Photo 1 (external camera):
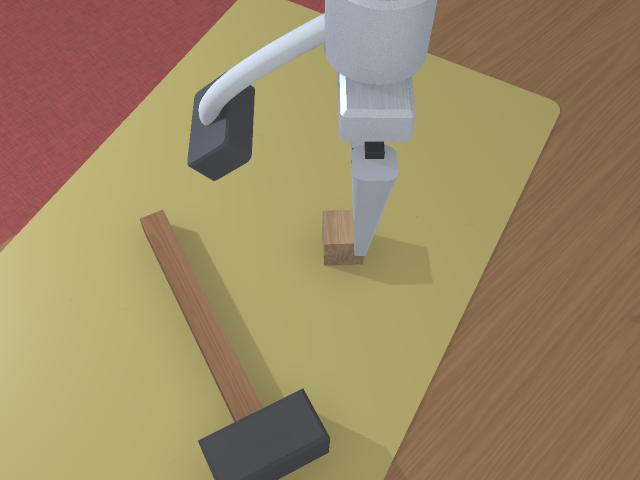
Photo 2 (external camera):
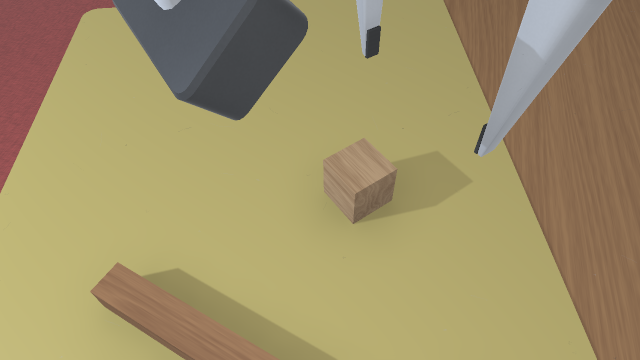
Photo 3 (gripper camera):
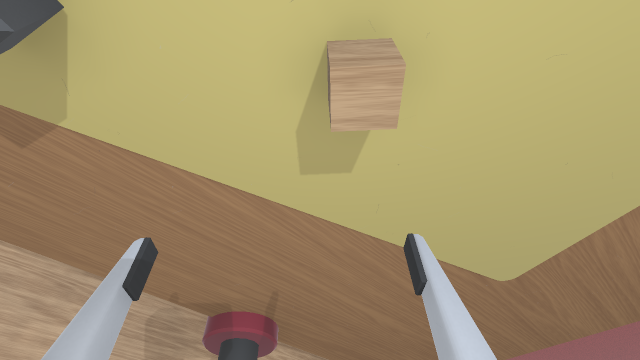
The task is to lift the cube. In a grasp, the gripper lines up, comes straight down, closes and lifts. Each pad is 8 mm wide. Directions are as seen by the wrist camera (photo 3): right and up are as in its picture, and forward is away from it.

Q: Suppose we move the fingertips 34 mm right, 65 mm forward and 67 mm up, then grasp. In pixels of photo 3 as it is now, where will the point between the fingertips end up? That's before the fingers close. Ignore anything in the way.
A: (362, 89)

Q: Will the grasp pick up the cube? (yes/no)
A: yes
